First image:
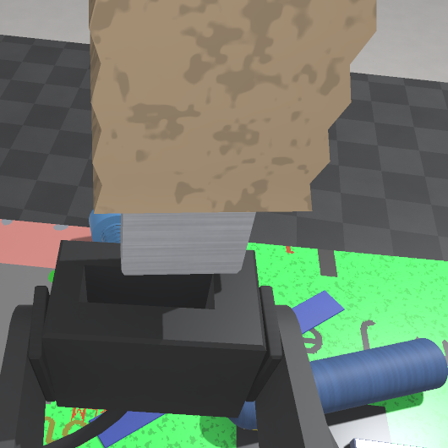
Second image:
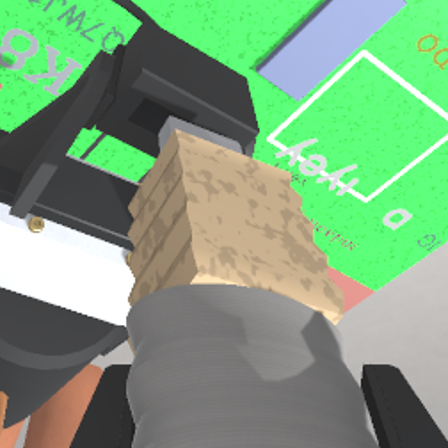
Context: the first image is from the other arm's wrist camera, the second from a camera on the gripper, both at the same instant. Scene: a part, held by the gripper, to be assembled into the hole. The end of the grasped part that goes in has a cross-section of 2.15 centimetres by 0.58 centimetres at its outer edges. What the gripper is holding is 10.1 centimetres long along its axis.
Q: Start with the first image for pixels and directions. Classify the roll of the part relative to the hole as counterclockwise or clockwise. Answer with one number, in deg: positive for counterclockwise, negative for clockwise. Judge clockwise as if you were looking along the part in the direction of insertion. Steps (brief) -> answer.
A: Across its tip, its midline runs from x=123, y=264 to x=234, y=262
Matched to the hole, that would run from x=123, y=260 to x=234, y=267
So it's rolled about 7° counterclockwise
Final answer: 7
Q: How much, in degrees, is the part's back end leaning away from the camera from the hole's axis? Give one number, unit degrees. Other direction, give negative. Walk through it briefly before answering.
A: If it were straight, the part would be seen about 42° from end-on
It's seen about 48° from end-on
Its back end leans 48 - 42 = 6° farther from the camera, so its tip points closer to the camera
Final answer: 6
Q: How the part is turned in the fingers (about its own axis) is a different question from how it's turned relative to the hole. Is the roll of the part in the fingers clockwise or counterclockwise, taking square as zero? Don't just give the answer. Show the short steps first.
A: Across its tip, its midline runs from x=123, y=264 to x=234, y=262
Square in the fingers, that would run from x=132, y=283 to x=222, y=245
So it's rolled about 29° clockwise
Final answer: clockwise
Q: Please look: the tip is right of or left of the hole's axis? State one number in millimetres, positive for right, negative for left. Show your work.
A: Tip at x=179, y=263, hole at x=147, y=286
Gap along the axis ≈ 3.0 mm
Pushed straight in, it lands at x=177, y=274
Its miss has a component of 28.9 px right
Scale that way ≈ 5.37 px/mm
Offset = 28.9 / 5.37 = 5.4 mm
Final answer: 5.4
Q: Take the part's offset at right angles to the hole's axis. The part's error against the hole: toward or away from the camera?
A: Away
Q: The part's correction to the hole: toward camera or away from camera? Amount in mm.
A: Toward camera, 3.7 mm.
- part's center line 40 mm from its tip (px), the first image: x=210, y=31
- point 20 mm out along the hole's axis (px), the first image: x=152, y=204
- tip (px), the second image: x=199, y=136
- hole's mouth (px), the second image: x=174, y=128
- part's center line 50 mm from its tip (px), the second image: x=234, y=304
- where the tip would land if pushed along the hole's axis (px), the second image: x=198, y=129
